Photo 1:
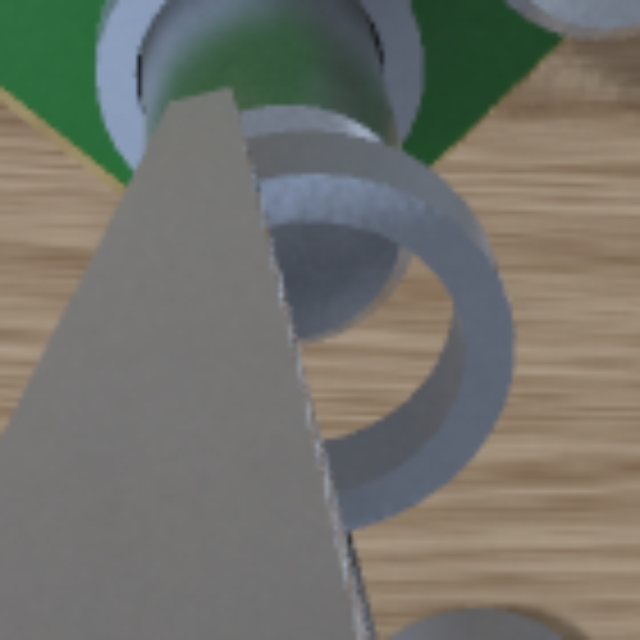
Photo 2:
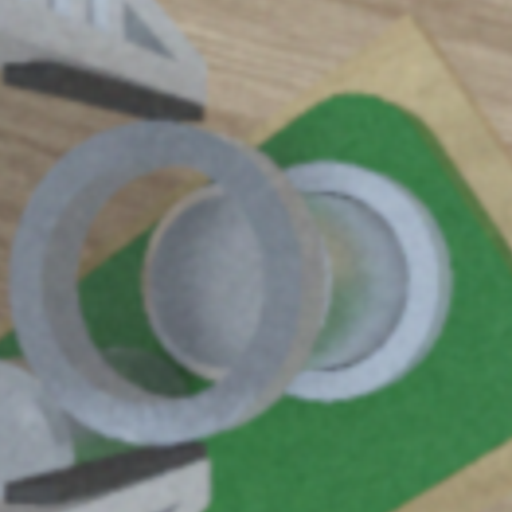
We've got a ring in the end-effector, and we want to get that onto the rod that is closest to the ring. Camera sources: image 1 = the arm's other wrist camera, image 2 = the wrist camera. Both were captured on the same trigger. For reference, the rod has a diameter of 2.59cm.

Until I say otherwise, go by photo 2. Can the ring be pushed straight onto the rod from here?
Yes. It's lined up and straight, so slide it straight on.
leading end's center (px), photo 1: (298, 313)
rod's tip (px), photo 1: (283, 238)
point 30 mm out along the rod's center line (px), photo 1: (306, 410)
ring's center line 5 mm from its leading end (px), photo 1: (302, 342)
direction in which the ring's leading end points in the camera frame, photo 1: [0.01, -0.40, 0.91]
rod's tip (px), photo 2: (228, 281)
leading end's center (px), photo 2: (180, 282)
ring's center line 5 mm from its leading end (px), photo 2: (162, 282)
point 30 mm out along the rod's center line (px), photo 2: (124, 282)
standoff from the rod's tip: 14 mm
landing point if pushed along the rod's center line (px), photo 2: (226, 282)
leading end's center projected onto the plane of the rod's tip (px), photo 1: (287, 237)

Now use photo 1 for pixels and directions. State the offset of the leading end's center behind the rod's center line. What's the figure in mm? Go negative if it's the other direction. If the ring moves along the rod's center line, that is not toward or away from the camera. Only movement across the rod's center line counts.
0
